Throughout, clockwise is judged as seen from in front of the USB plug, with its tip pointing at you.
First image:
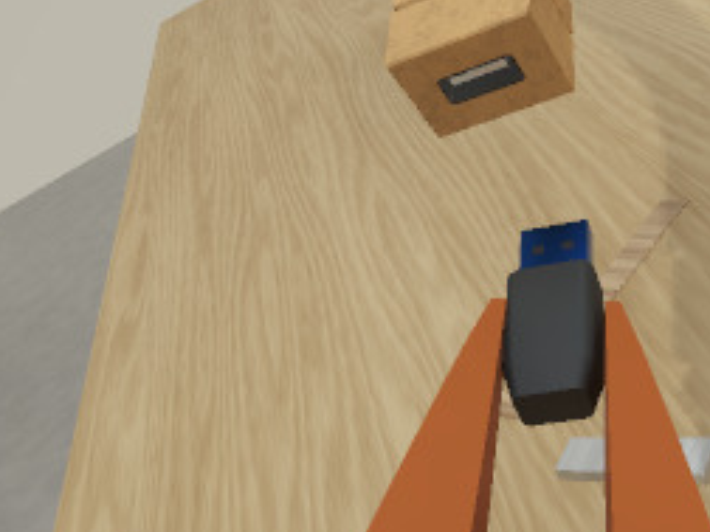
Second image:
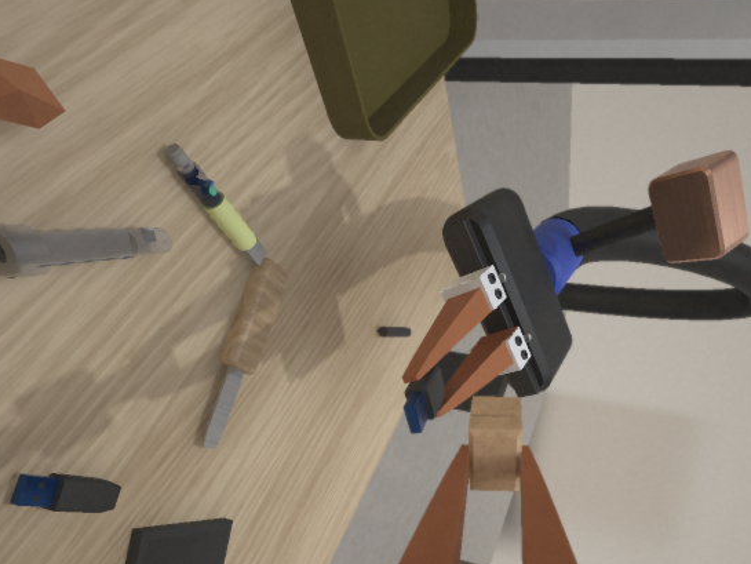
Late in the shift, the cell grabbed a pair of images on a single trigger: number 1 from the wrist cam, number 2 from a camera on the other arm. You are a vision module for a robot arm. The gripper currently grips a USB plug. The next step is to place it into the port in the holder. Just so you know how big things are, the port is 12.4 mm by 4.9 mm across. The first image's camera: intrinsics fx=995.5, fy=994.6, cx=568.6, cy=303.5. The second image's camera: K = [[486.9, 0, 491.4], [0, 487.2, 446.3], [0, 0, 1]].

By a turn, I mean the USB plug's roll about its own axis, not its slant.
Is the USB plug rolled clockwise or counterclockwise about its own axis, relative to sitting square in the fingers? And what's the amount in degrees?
Clockwise, 15°
